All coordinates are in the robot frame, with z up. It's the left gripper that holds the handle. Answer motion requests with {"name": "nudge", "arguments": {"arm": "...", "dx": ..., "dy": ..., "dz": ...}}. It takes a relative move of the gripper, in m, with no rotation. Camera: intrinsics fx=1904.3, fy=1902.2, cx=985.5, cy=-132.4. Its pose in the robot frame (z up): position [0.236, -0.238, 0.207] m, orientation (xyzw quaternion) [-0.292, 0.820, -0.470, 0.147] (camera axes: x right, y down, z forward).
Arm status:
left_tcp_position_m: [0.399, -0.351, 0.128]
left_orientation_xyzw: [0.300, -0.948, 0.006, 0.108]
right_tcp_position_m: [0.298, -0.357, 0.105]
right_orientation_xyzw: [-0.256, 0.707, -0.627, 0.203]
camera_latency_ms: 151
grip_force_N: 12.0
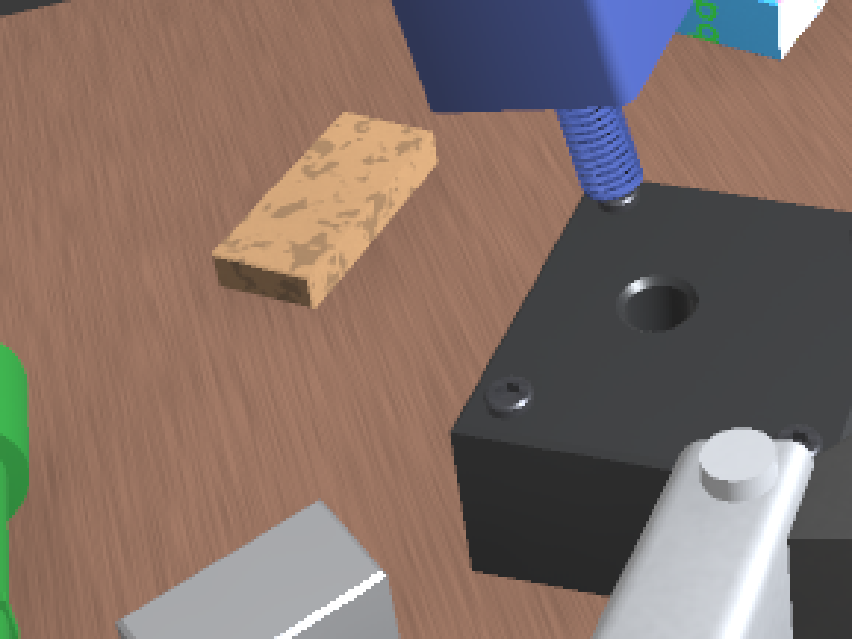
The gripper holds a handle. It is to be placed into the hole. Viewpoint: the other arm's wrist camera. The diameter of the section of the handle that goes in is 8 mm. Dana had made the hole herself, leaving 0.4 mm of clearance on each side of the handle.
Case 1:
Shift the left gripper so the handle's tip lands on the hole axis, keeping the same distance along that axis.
{"name": "nudge", "arguments": {"arm": "left", "dx": -0.004, "dy": -0.003, "dz": 0.000}}
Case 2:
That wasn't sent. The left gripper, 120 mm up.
{"name": "nudge", "arguments": {"arm": "left", "dx": 0.000, "dy": 0.000, "dz": 0.120}}
